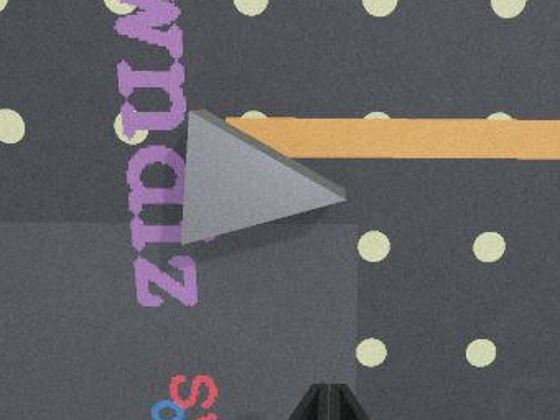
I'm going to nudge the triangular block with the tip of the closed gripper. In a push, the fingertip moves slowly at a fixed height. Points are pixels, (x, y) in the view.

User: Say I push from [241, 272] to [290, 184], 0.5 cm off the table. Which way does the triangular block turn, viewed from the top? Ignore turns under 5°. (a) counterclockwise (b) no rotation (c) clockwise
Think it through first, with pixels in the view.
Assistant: In the view, it goes mostly up.
The center of mass is at [244, 181].
The push's line passes right of the center of mass.
Pushing up, right of the center of mass, turns it counterclockwise.
Answer: a
